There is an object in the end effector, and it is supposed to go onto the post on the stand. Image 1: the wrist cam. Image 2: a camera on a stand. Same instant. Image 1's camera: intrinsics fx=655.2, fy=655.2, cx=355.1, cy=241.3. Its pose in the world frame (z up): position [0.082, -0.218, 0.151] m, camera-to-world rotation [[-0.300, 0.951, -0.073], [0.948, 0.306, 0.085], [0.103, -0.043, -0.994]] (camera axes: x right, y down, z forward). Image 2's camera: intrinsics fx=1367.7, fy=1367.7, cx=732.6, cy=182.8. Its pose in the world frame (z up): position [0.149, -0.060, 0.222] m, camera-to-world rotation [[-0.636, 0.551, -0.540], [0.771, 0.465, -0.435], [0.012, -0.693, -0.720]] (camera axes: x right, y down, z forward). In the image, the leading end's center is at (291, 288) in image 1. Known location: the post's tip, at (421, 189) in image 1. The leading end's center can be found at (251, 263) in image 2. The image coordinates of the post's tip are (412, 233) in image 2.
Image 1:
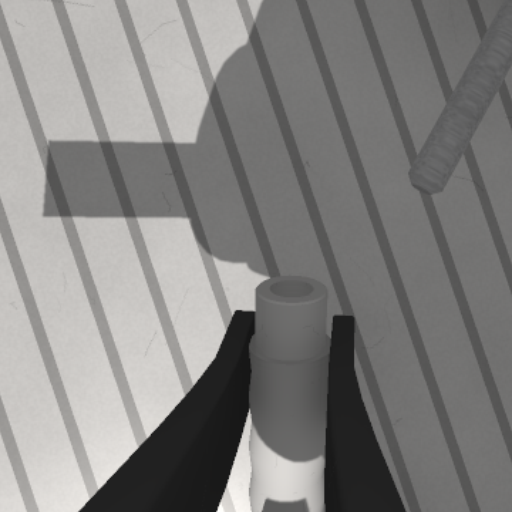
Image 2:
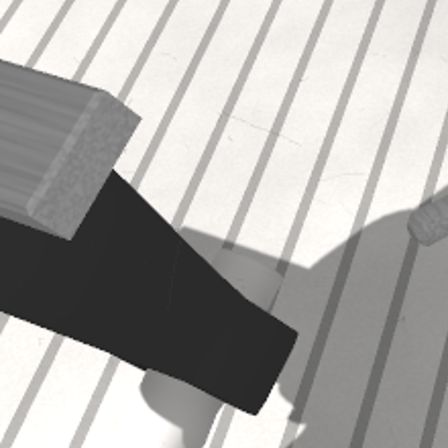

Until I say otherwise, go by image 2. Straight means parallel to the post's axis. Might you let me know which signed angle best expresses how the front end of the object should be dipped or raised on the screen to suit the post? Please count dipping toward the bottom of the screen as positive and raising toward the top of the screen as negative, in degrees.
+35.4°

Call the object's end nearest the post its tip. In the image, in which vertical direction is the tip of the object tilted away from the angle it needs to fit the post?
Up

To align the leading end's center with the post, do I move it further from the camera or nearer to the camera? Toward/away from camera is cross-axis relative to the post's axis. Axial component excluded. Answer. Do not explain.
Nearer

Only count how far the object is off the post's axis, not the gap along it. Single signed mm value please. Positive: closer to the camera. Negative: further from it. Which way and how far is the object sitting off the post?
-7

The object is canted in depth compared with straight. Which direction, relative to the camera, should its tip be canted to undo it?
Toward the camera

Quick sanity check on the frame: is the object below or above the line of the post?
Above

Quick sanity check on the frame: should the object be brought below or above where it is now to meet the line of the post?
Below

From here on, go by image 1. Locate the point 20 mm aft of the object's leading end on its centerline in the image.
(289, 396)

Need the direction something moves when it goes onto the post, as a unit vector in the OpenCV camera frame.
[0.49, -0.87, 0.09]

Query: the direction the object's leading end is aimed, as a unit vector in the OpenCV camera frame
[0.05, -0.94, -0.33]

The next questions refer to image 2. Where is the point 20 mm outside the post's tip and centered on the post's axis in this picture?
(305, 289)

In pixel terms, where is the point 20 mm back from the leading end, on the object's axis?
(193, 372)

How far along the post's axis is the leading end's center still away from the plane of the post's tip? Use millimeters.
24 mm

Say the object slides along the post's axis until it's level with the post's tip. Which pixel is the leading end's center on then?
(381, 197)

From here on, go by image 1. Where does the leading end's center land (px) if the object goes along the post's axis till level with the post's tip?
(365, 157)
